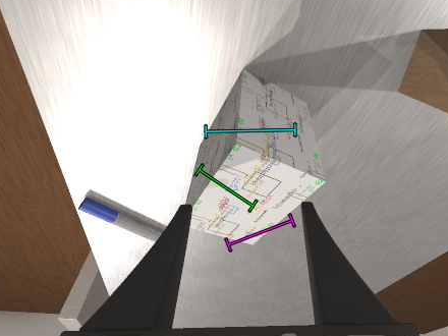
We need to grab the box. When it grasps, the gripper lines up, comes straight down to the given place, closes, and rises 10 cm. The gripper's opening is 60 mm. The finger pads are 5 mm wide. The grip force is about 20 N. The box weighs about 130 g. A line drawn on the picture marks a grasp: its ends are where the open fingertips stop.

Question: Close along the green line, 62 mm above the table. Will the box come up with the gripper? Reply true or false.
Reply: false
